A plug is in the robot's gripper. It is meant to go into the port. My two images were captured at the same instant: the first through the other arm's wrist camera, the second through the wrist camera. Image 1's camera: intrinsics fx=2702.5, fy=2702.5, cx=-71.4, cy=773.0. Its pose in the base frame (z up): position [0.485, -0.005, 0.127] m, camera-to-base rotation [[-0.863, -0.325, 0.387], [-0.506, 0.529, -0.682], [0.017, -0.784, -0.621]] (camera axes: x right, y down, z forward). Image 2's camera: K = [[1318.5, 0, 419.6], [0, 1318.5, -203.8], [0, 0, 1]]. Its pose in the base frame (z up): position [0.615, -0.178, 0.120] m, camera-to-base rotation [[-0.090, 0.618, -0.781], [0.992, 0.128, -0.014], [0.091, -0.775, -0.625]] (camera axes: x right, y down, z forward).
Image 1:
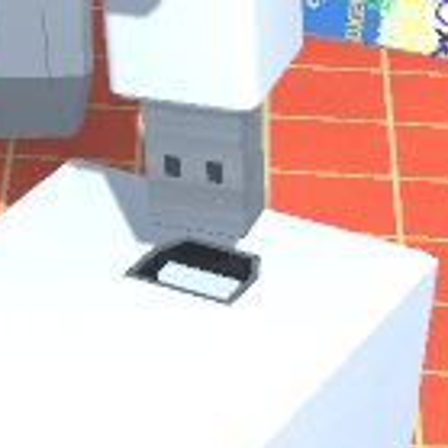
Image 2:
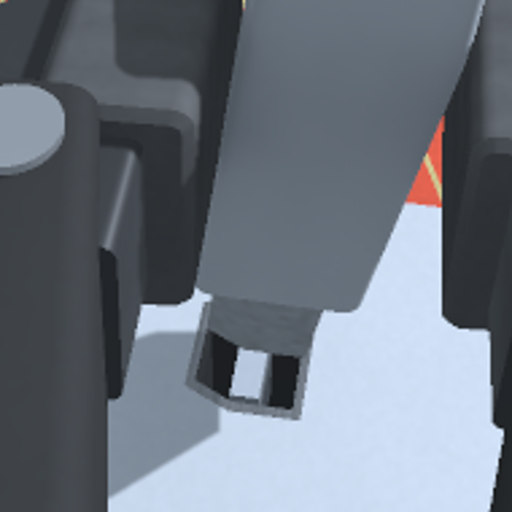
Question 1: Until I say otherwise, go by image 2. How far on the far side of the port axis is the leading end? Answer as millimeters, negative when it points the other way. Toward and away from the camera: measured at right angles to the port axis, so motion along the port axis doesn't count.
0.9
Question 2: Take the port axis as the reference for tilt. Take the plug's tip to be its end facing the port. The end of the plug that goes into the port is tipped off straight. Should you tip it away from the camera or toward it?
toward
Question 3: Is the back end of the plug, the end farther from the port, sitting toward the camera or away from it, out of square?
Toward the camera
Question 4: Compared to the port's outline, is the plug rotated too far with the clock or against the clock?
against
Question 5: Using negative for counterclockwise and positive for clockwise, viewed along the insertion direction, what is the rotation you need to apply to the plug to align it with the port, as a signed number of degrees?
+3.7°
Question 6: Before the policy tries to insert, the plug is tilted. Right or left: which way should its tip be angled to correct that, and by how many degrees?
Right, 7.0 degrees
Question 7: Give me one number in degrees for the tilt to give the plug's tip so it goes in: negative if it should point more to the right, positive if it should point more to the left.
-7.0°
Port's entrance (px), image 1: [200, 268]
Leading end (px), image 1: [215, 209]
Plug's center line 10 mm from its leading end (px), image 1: [208, 95]
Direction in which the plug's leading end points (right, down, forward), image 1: [0.12, 0.73, 0.67]
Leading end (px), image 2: [261, 298]
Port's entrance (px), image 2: [252, 350]
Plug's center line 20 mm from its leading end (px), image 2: [304, 160]
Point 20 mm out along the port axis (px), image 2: [255, 195]
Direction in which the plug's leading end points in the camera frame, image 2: [-0.22, 0.70, 0.68]
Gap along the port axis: 5.7 mm
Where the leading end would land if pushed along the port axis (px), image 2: [260, 338]
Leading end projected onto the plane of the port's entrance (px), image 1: [209, 273]
